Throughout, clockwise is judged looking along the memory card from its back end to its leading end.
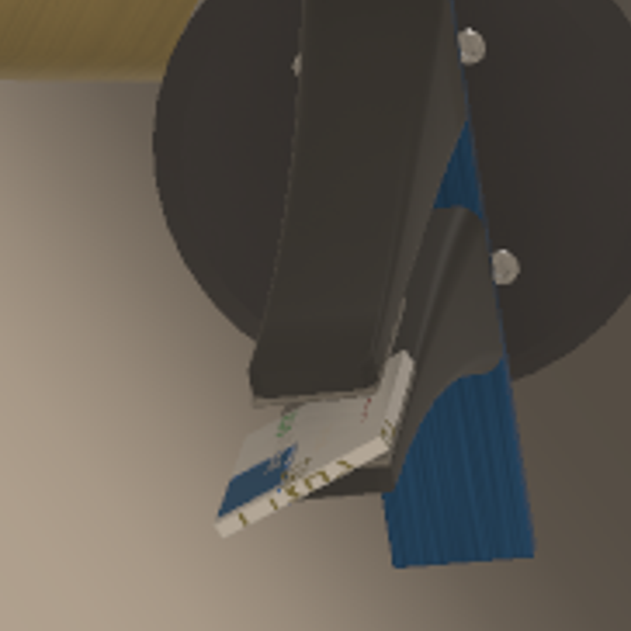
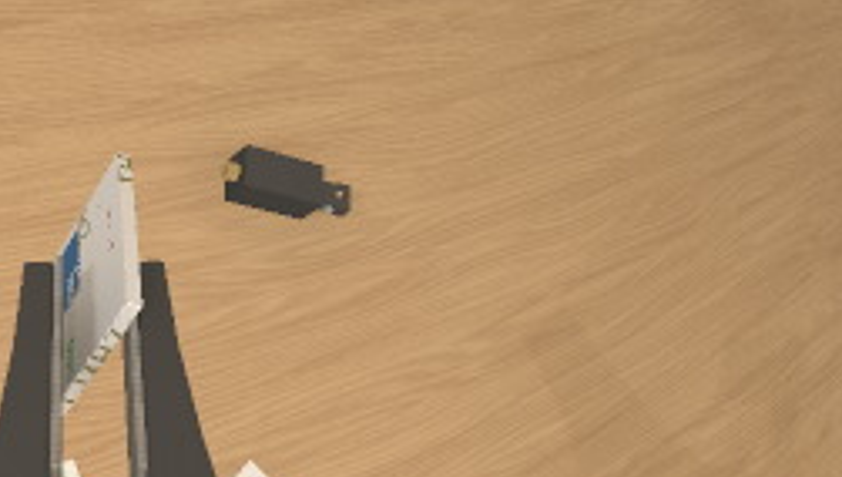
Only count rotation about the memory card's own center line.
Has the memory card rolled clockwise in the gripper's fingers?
yes
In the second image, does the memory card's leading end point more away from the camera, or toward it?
away
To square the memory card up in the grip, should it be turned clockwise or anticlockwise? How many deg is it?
anticlockwise, 24°
